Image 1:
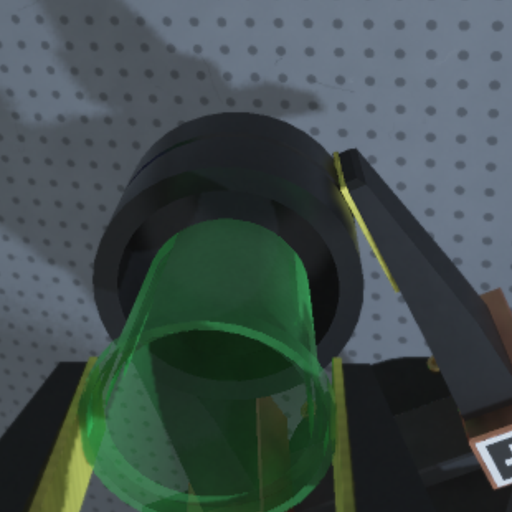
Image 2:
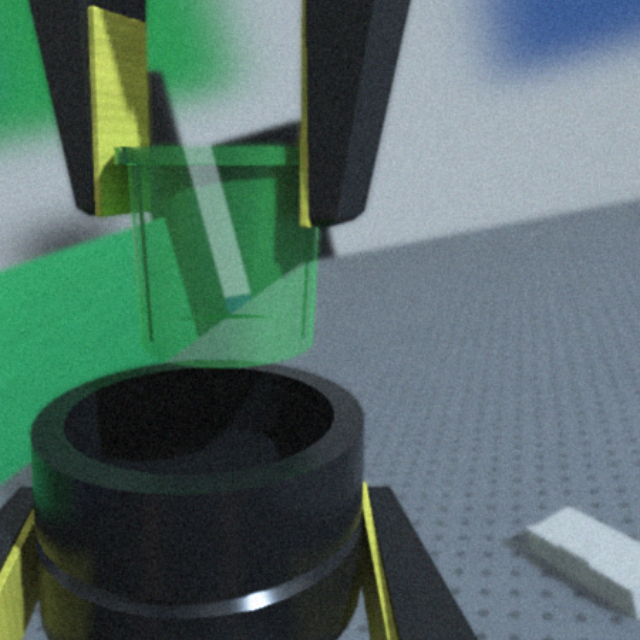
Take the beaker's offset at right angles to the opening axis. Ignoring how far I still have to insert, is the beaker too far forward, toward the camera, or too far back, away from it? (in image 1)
It's too far forward.
